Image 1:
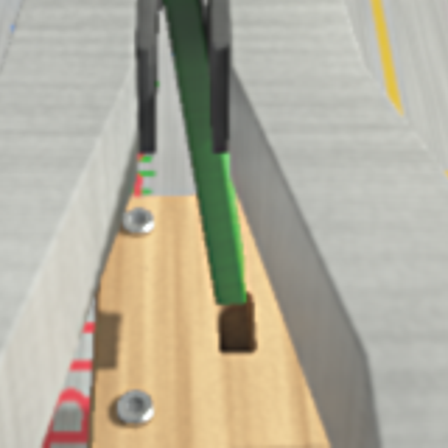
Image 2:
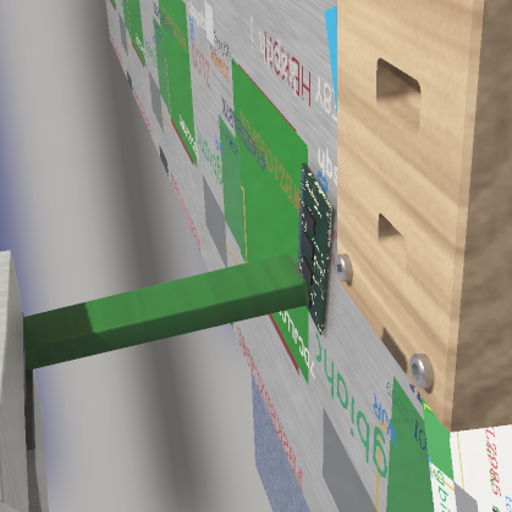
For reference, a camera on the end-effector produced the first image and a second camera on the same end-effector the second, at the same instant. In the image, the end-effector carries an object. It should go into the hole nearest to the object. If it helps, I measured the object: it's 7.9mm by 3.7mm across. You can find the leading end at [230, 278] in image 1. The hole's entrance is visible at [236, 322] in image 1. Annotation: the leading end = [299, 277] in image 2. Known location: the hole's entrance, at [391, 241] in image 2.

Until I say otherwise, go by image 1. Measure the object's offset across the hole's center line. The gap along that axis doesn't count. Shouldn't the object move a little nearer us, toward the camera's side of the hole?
No

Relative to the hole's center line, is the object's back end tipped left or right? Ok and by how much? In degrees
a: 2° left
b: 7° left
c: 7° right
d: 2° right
b

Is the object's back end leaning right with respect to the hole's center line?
no

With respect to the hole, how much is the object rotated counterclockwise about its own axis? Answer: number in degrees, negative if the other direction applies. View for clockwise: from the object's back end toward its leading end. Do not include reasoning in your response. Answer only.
-1

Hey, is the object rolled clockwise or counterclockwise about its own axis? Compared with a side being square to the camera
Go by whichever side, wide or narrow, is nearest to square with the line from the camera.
clockwise

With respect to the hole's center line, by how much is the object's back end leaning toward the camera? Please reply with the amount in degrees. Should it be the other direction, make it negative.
0

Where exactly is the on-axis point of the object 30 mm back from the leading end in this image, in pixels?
[199, 88]

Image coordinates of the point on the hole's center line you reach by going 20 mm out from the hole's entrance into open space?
[238, 211]

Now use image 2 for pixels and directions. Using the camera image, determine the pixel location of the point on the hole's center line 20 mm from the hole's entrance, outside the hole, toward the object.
[237, 263]

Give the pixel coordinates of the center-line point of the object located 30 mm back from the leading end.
[73, 331]

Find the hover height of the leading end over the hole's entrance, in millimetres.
13.1 mm

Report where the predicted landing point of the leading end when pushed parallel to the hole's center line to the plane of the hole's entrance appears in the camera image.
[404, 262]

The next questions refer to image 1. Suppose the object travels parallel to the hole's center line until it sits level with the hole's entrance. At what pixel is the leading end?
[229, 350]
